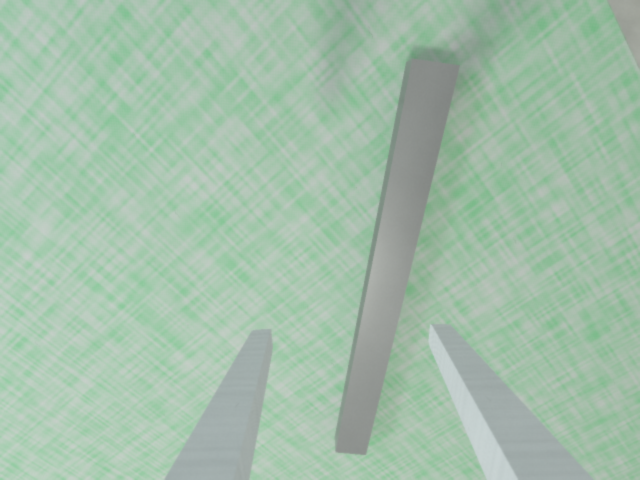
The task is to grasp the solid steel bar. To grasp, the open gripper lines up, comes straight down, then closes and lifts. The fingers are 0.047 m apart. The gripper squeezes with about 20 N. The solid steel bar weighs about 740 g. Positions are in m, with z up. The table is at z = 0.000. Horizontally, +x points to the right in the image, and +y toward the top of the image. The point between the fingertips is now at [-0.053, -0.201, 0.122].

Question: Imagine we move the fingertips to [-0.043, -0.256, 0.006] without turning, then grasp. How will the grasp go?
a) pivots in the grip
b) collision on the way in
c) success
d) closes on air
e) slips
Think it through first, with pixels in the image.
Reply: Open fingertips: [313, 300] and [383, 298]
Their height above the table: 0.006 m
Way in: a finger hits the solid steel bar at [385, 300].
Answer: b

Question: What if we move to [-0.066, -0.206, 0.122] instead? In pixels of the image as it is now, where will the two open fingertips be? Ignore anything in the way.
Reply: [230, 352] and [384, 348]

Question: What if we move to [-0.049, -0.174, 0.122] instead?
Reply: [278, 257] and [451, 251]

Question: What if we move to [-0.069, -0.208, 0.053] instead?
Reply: [256, 264] and [352, 261]

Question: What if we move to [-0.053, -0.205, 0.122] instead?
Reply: [272, 351] and [428, 346]
